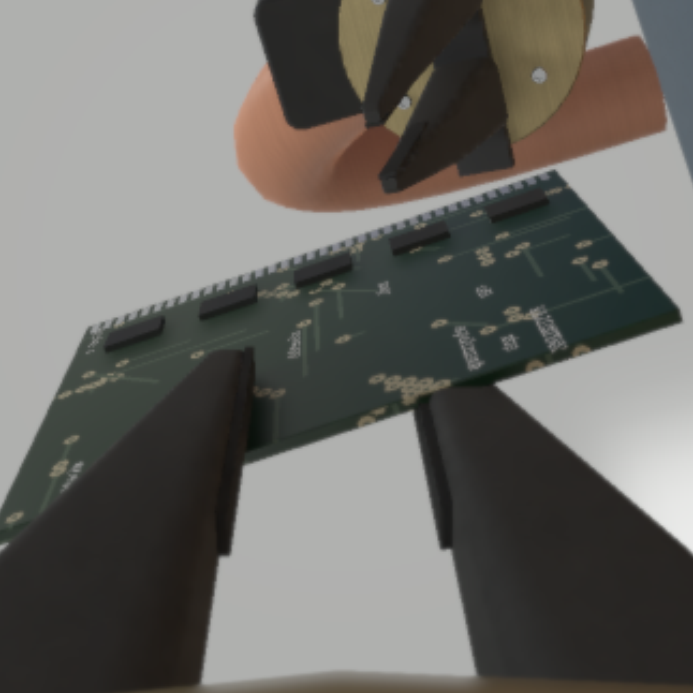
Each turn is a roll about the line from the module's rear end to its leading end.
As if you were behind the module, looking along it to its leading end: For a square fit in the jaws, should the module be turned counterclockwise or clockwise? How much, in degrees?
clockwise, 18°

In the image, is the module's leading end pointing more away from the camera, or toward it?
away

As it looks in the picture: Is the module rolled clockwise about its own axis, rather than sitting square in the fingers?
no

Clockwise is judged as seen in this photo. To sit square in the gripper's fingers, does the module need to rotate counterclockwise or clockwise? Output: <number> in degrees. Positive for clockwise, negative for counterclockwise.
+18
